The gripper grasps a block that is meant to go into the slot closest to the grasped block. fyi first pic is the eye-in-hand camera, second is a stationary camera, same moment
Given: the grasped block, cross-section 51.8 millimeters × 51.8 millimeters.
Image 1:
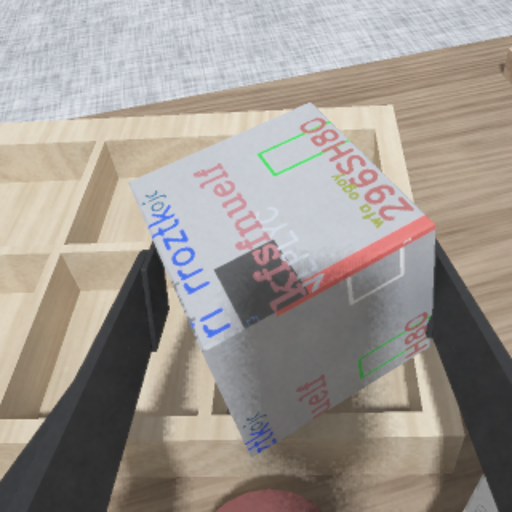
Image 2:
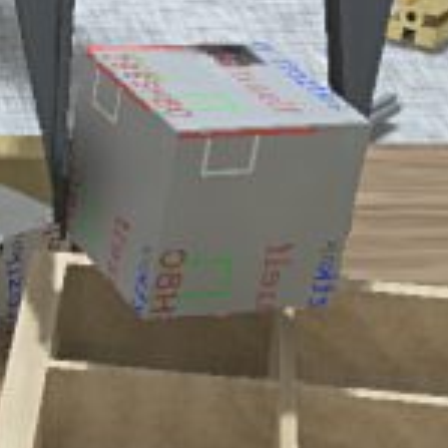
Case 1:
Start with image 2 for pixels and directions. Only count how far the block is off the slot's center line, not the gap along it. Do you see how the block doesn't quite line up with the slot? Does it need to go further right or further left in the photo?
It needs to go further left.
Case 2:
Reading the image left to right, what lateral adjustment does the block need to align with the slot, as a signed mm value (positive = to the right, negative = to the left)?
-4.4 mm
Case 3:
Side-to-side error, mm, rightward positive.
4.4 mm
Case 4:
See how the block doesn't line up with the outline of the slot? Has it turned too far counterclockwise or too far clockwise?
counterclockwise
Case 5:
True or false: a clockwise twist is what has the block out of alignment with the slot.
False
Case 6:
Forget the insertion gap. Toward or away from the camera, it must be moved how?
Toward the camera
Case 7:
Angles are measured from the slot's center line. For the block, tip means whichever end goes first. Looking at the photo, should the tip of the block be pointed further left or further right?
It should be pointed further right.
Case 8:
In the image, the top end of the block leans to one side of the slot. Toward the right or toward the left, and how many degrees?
Toward the right, 4.3°
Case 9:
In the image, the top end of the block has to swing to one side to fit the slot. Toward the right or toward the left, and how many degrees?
Toward the left, 4.3°
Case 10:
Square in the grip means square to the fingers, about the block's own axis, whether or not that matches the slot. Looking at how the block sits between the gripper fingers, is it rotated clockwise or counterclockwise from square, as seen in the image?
Counterclockwise
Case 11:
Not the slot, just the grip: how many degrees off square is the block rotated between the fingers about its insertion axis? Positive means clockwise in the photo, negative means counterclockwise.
-25.7°
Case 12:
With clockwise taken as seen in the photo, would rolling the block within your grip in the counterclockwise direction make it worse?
Yes
